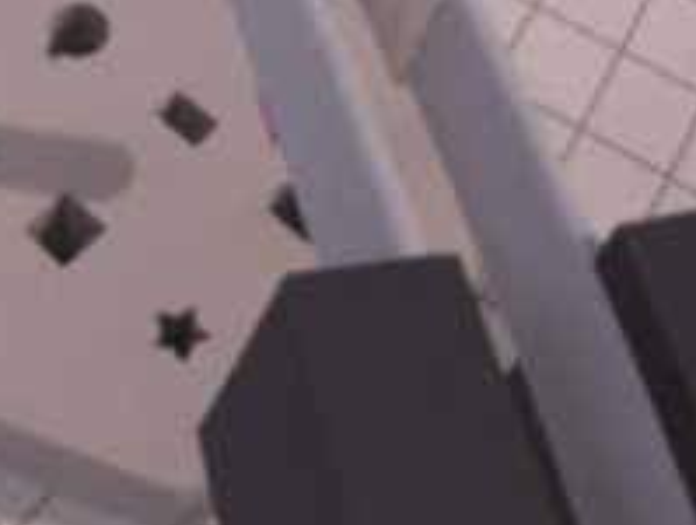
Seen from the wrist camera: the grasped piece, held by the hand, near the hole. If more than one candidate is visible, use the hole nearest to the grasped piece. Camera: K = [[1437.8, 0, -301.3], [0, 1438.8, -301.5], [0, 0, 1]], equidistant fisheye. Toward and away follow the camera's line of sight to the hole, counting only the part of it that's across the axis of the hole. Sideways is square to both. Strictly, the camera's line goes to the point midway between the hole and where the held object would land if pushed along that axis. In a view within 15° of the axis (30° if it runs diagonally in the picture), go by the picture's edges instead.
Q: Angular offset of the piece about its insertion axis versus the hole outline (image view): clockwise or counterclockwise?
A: clockwise
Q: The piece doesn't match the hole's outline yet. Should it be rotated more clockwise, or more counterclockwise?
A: It should be rotated more counterclockwise.
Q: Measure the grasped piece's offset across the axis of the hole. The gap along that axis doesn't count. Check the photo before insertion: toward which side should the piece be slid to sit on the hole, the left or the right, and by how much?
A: The right, 5 mm
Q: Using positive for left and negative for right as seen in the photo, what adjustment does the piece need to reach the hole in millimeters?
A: -5 mm
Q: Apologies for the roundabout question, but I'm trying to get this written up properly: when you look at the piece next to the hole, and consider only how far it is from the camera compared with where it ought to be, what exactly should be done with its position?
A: Move it closer to the camera
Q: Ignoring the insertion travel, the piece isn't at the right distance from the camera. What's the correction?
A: Bring it closer to the camera.
